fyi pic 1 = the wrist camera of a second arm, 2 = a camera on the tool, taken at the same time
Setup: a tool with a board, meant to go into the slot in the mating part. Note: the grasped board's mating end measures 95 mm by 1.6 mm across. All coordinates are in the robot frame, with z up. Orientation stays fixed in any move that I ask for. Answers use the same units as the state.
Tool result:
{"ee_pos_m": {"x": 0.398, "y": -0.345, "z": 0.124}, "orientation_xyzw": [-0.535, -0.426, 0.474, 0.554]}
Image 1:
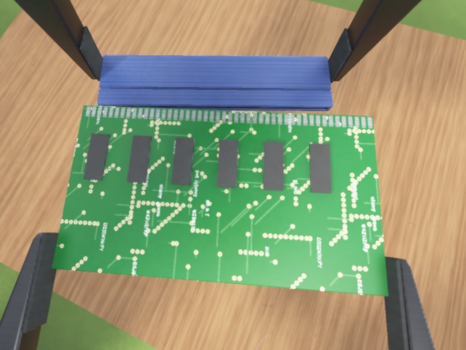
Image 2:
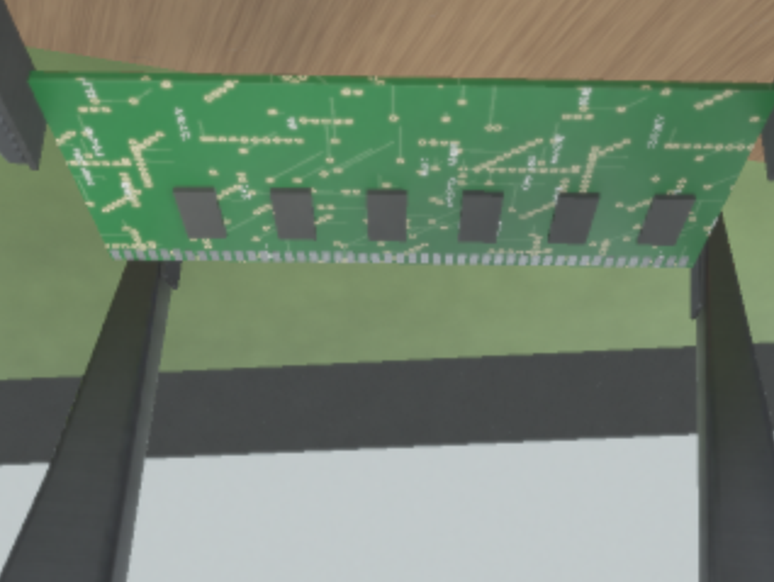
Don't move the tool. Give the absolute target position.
{"x": 0.398, "y": -0.345, "z": 0.124}
